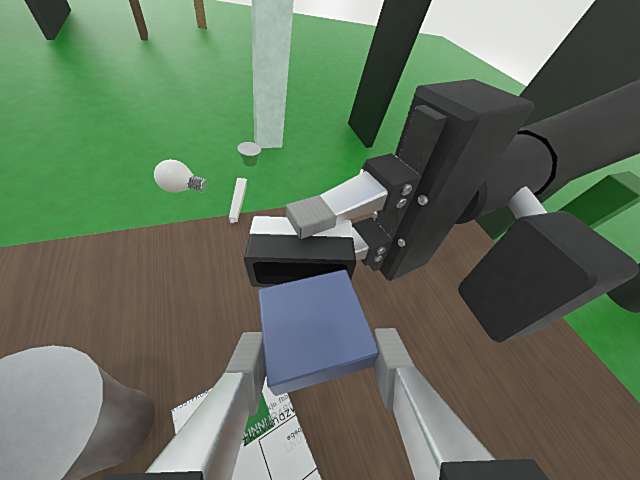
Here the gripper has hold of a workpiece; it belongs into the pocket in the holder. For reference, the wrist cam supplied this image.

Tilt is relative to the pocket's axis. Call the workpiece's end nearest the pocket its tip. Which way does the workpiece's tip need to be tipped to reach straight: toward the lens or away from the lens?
Toward the lens, by 3°.
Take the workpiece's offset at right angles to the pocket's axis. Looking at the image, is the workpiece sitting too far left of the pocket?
No
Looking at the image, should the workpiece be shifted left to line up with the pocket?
Yes
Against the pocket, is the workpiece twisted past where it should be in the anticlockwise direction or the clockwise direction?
anticlockwise
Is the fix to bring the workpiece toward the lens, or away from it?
Away from the lens, 1 mm.
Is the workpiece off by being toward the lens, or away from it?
Toward the lens, 1 mm.
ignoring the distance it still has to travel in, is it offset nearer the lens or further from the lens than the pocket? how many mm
nearer the lens, 1 mm
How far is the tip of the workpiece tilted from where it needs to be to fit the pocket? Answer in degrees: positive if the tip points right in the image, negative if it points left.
-14°
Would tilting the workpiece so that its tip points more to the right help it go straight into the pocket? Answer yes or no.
yes
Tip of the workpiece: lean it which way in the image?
Right
